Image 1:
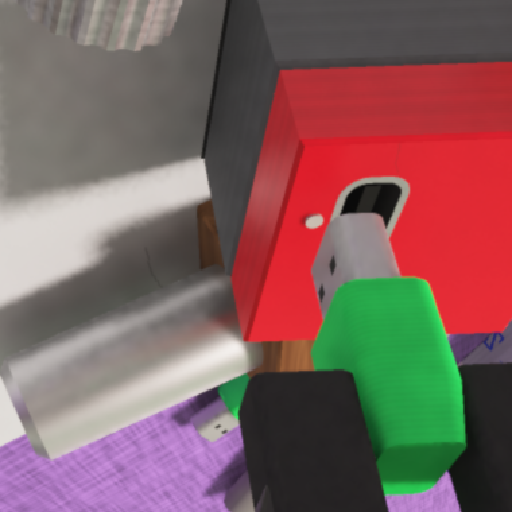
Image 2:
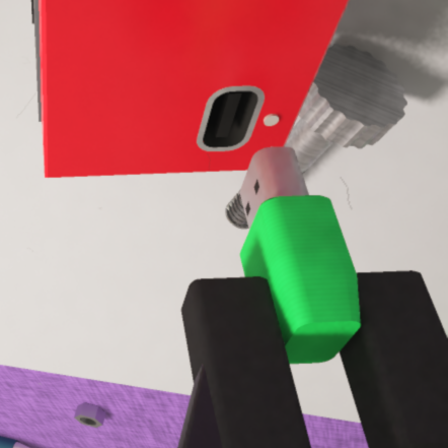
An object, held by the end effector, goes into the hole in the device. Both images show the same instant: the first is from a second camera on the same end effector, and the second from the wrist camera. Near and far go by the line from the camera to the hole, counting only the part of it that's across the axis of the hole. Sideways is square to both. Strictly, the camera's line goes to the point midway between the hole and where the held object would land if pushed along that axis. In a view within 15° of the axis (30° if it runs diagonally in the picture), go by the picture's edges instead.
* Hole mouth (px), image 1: [364, 217]
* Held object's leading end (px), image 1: [345, 245]
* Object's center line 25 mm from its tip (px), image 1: [403, 451]
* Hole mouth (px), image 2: [229, 120]
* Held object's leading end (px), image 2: [266, 172]
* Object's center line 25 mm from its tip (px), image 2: [311, 329]
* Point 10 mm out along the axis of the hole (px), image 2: [242, 175]
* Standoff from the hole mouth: 7.0 mm
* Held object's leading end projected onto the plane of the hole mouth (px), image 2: [256, 135]
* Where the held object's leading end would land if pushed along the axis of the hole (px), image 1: [331, 199]
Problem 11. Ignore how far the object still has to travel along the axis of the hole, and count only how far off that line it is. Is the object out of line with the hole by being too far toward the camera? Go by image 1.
Yes
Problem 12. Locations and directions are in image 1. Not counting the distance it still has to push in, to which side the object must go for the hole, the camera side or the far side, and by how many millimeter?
To the far side, 4.9 mm.
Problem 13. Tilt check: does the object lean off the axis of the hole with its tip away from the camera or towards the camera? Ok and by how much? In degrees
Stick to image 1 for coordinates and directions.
Towards, 1°
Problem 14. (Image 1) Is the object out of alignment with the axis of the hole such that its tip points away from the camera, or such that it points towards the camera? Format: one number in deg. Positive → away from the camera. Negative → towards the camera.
-1
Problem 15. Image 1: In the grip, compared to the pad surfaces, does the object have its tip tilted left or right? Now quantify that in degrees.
0°
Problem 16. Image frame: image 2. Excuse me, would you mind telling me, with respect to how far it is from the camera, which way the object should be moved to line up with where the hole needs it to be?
Nearer the camera
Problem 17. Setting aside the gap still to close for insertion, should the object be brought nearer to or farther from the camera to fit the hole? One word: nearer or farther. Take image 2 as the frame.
nearer
